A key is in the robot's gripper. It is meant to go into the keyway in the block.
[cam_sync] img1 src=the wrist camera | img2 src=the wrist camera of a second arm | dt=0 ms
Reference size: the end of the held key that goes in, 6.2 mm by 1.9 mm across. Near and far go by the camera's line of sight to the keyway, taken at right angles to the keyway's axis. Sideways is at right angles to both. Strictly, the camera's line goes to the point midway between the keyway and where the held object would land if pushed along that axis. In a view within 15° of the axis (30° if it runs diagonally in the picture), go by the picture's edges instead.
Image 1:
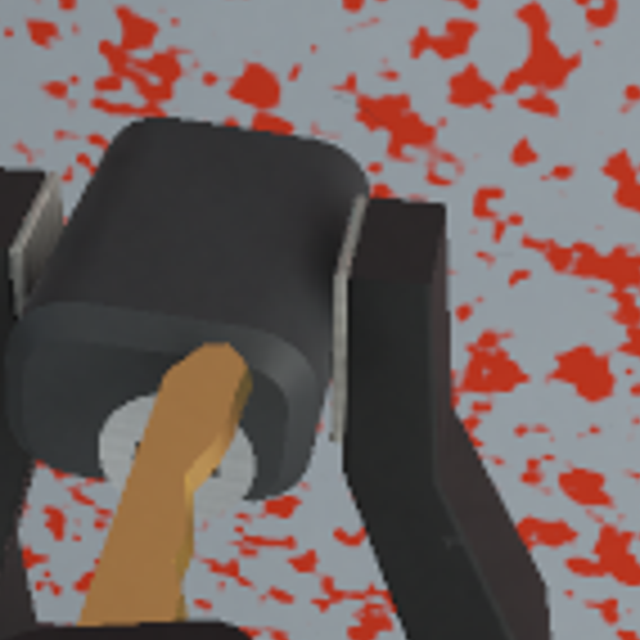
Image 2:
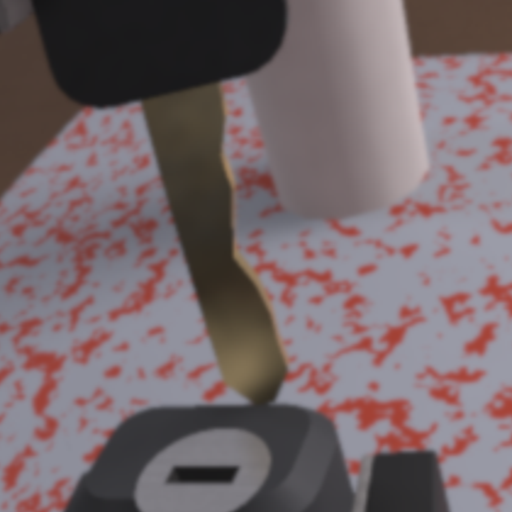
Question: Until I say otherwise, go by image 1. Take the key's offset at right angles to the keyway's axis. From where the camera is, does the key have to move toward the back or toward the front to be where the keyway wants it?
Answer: back
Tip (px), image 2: (266,397)
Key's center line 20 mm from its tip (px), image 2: (209,200)
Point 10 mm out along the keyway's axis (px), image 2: (165,380)
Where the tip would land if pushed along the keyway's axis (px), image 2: (266,399)
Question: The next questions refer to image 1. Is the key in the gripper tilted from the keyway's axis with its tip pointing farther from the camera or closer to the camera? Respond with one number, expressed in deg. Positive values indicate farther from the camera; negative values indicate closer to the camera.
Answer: 0
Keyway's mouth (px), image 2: (202,475)
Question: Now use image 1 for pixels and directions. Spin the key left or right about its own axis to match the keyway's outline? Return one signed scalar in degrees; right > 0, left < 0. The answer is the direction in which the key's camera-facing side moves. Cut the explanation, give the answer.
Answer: 16
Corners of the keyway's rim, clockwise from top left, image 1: (134,440), (219,453), (217,476), (133,463)
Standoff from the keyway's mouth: 0.2 mm
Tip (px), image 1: (218,355)
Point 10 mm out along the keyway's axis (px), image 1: (148,544)
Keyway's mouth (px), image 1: (176,458)
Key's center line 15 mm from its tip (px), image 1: (175,484)
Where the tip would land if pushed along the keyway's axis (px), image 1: (219,353)
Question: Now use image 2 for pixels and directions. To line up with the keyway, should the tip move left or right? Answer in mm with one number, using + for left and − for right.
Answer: 7.7
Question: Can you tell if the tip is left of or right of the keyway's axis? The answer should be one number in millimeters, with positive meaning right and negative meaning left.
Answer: 7.7
